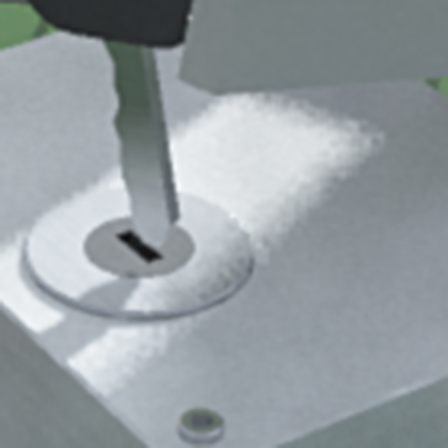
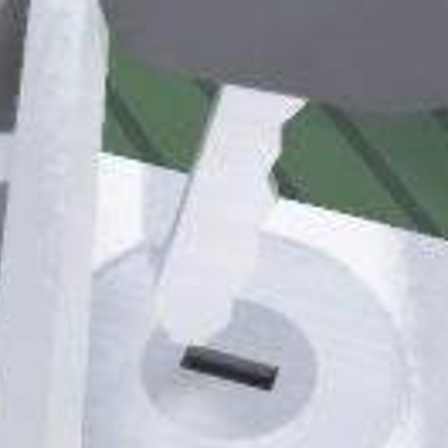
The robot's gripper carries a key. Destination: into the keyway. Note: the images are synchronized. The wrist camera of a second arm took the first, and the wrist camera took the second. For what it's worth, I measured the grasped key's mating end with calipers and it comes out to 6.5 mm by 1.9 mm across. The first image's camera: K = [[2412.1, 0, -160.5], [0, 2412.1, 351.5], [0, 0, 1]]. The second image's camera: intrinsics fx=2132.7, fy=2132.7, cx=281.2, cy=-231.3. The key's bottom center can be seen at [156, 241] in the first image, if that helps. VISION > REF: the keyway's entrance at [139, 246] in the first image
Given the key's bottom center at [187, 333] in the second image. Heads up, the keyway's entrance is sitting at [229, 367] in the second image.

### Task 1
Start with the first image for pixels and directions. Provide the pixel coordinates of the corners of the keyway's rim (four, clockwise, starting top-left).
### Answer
[113, 235], [130, 229], [164, 258], [147, 264]
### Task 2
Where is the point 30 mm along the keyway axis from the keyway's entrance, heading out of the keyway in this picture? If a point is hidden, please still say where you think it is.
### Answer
[144, 9]
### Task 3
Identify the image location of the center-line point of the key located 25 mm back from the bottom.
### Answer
[122, 32]
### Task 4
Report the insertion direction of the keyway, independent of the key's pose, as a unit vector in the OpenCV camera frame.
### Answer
[0.05, 0.80, 0.59]
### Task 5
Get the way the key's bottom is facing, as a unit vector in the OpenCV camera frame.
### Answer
[0.21, 0.86, 0.46]
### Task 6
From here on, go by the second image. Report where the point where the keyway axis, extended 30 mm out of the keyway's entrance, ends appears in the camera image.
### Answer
[248, 47]
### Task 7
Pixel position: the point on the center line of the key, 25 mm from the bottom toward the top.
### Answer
[278, 73]
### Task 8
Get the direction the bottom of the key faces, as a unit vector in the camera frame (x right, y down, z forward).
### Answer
[-0.26, 0.80, 0.54]
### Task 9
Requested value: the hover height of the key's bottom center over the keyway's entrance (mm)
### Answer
2.5 mm
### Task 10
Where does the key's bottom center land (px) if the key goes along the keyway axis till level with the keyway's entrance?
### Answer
[186, 357]
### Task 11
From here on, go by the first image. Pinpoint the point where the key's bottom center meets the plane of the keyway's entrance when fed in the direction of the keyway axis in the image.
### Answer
[156, 259]
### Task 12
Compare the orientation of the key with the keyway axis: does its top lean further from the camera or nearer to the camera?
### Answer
further
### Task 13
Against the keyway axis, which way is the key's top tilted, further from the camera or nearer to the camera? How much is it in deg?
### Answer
further, 7 deg
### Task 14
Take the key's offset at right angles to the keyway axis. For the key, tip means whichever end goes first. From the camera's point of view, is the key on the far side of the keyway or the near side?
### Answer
The near side
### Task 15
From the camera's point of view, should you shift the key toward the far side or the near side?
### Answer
The far side
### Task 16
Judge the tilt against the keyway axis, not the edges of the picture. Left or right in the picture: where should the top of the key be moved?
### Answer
Right
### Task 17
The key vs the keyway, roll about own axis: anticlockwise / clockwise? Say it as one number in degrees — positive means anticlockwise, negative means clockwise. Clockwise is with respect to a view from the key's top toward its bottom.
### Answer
+17
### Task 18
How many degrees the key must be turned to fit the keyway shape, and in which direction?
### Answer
17° clockwise
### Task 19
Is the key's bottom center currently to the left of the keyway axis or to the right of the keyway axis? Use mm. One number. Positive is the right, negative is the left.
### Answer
+1.9
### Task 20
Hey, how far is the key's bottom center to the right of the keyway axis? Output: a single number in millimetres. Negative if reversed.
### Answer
+1.9
